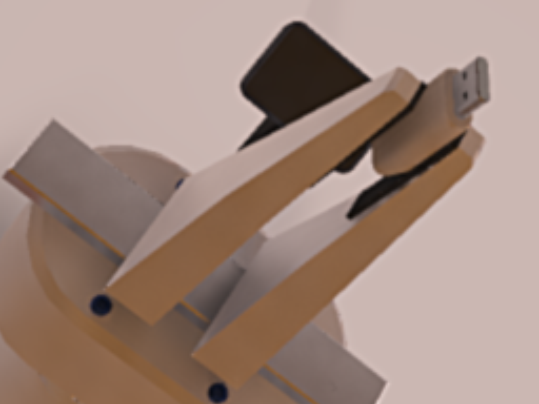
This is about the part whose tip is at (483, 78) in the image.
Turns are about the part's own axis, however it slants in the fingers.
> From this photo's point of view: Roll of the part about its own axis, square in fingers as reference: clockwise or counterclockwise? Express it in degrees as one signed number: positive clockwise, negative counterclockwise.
-30
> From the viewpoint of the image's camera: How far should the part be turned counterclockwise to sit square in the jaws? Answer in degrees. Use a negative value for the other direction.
-30
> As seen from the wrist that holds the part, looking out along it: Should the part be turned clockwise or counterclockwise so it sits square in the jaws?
Counterclockwise
